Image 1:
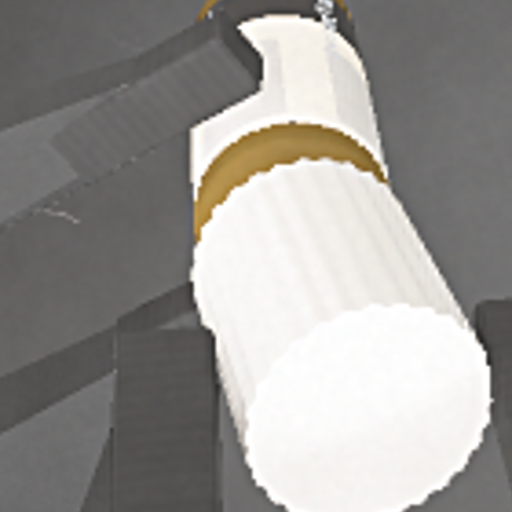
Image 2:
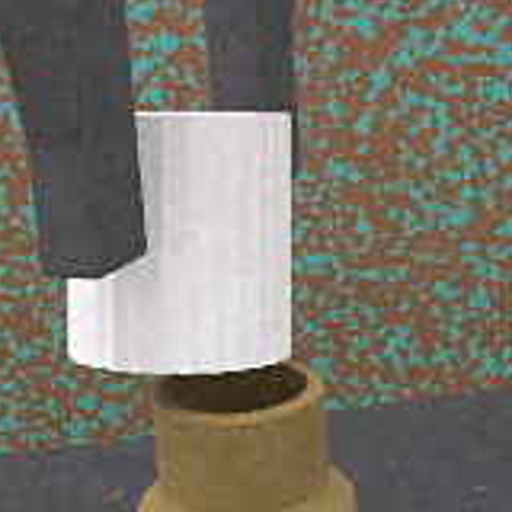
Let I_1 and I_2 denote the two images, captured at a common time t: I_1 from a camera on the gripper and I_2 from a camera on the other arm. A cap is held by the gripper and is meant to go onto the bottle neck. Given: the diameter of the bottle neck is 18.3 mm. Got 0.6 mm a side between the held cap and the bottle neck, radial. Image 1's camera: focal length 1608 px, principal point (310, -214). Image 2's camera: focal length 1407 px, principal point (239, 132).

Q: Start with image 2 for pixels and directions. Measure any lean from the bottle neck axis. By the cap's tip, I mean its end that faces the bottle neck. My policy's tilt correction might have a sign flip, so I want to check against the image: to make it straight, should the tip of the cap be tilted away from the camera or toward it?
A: The tip should be tilted away from the camera.
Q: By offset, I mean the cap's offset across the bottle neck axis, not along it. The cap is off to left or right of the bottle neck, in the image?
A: Left
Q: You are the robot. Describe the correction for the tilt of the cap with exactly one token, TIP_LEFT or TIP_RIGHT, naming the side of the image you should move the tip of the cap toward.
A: TIP_RIGHT
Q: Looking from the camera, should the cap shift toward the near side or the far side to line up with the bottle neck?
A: Near side
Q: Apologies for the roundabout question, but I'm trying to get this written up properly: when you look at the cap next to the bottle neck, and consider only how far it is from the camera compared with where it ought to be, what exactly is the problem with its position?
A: It's too far from the camera
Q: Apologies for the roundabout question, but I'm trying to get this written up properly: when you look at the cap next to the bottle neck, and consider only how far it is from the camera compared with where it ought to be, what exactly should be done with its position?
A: Move it closer to the camera
